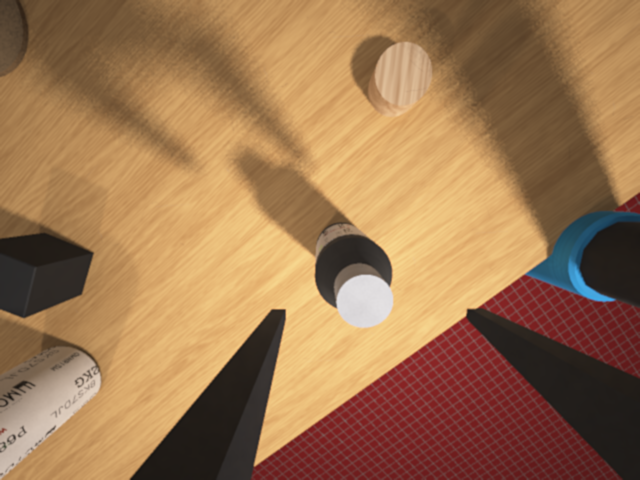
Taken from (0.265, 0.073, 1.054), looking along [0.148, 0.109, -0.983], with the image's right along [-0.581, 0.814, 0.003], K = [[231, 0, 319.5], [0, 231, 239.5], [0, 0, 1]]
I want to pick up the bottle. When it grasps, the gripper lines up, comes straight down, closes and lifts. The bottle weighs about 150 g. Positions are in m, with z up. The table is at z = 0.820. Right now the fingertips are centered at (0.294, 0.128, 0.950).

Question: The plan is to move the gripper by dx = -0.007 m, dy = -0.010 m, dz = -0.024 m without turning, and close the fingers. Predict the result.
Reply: It's held firmly, and lifts cleanly.

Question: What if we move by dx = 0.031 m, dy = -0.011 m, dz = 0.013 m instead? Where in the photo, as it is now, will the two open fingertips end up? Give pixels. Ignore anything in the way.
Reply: (222, 366) and (418, 365)

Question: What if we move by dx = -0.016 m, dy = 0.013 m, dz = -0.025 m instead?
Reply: (324, 283) and (473, 283)
